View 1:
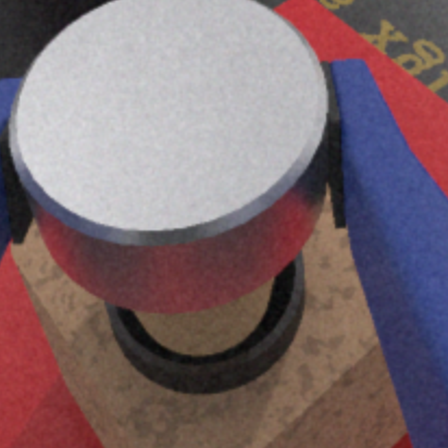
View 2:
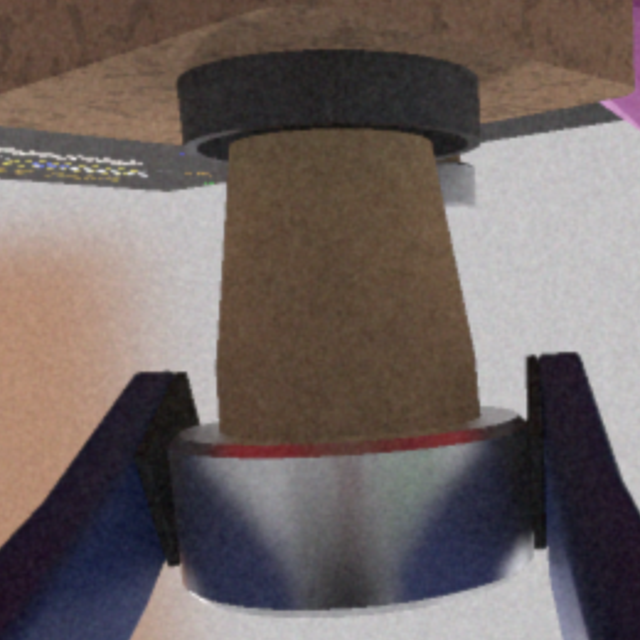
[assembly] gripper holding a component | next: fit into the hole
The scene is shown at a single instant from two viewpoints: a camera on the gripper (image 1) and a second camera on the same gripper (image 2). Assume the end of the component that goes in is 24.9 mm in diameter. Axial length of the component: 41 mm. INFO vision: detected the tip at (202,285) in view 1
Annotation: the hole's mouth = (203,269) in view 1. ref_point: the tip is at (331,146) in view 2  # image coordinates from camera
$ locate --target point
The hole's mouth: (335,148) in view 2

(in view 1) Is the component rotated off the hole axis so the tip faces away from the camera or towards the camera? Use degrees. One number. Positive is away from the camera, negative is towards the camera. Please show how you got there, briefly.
Tip at (202,285)
30 mm back along its center line: (178,154)
If it were straight, that would be at (178,153)
The difference has a component of 0.5 px towards the camera
At about 7.14 px/mm, that's 0.5 / 7.14 = 0.1 mm
Its back end leans asin(0.1 / 30) = 0° that way
Answer: 0
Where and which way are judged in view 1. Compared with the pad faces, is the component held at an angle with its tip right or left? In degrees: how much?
0°
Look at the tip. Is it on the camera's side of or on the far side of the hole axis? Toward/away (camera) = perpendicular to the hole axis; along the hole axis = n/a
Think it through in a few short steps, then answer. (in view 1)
View 1: tip at (202,285), hole at (203,269)
View 2: tip at (331,146), hole at (335,148)
Let g be the gap along the axis, d the offset away from view 1's camera, and s the offset to the right in view 1
s ≈ -0.5 mm
In view 1 it looks -2.0 mm out along the axis: 0.5 g + 0.87 d = -2.0
In view 2 it looks -0.2 mm out along the axis: 0.99 g + 0.14 d + 0.05 s = -0.2
Solving: g = 0.2 mm, d = -2.4 mm
Answer: camera's side
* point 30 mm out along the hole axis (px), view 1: (179,137)
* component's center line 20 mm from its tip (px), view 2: (347,360)
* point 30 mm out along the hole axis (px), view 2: (358,456)
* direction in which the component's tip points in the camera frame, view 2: [-0.05, -0.98, -0.18]
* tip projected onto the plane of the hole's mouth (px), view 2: (331,144)
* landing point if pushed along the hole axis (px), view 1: (202,286)
